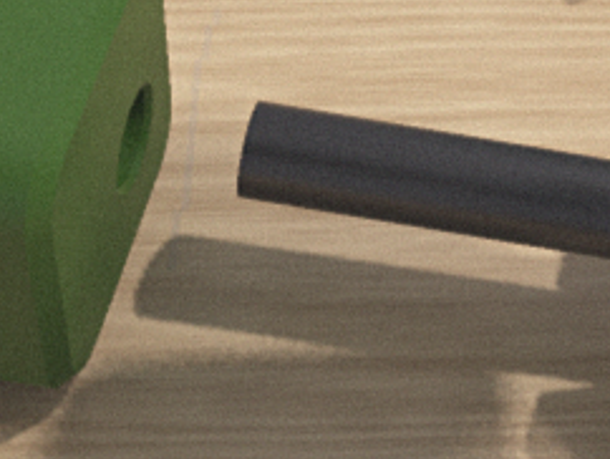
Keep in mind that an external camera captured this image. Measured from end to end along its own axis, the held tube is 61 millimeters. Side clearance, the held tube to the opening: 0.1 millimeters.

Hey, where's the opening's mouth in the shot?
[135, 138]
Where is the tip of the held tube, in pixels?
[249, 148]
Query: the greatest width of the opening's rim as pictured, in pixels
103
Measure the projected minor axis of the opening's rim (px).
23
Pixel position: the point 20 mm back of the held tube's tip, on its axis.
[458, 183]
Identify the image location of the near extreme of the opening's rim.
[124, 136]
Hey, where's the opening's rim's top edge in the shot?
[146, 88]
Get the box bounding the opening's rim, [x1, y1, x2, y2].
[119, 88, 151, 188]
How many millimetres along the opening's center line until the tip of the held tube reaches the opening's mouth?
10.8 mm
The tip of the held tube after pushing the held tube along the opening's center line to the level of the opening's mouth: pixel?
[136, 129]
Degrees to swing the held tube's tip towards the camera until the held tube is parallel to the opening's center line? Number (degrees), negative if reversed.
-1
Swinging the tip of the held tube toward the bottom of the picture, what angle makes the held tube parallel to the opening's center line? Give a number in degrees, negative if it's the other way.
0
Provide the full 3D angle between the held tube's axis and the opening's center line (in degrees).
1
